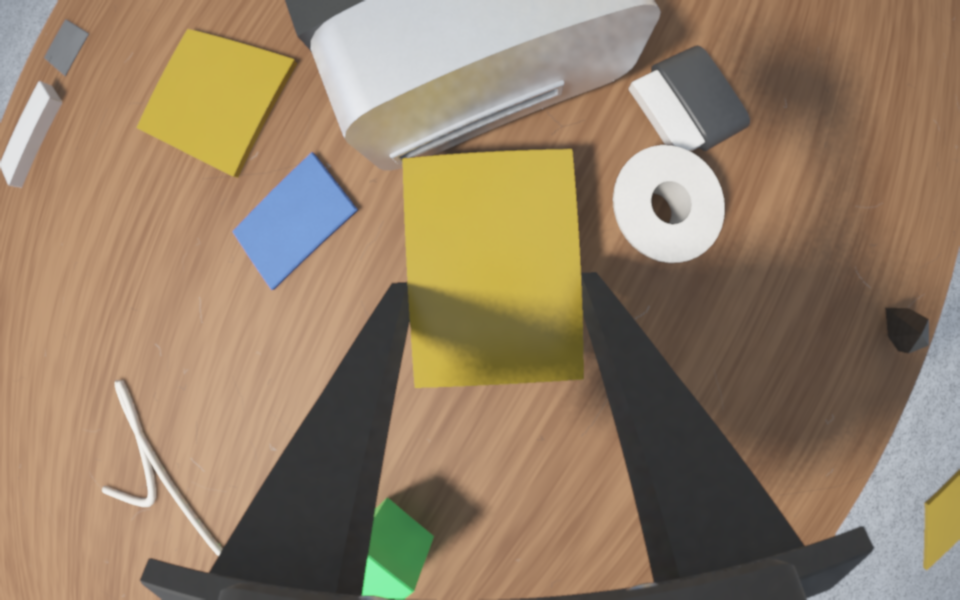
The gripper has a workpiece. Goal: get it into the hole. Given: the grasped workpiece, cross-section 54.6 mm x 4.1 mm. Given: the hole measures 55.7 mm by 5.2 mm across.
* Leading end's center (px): (487, 153)
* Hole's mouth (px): (479, 123)
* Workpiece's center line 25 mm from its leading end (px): (491, 229)
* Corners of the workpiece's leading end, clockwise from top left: (402, 158), (572, 149), (569, 152), (404, 161)
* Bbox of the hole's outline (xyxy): [398, 88, 558, 161]
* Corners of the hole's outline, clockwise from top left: (398, 157), (558, 88), (556, 94), (402, 161)
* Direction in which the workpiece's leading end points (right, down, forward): [-0.05, -1.00, -0.04]
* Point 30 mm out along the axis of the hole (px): (517, 205)
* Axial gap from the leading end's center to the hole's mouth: 10 mm
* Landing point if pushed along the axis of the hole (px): (475, 128)
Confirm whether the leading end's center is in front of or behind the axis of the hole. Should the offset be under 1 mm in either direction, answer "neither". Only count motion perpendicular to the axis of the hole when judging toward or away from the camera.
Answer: Behind
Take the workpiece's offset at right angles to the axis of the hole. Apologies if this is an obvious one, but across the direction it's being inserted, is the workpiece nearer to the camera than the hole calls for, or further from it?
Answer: further
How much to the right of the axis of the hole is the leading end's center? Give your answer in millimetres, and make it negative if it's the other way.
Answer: -2
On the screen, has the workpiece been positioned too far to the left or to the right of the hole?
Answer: It has been positioned too far to the left.
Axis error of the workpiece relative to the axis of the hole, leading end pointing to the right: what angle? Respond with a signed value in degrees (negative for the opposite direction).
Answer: 21
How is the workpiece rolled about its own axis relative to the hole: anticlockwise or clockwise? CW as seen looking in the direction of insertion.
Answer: Clockwise
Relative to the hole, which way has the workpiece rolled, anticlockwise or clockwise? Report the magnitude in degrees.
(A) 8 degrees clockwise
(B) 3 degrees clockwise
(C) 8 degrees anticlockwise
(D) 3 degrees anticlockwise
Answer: B
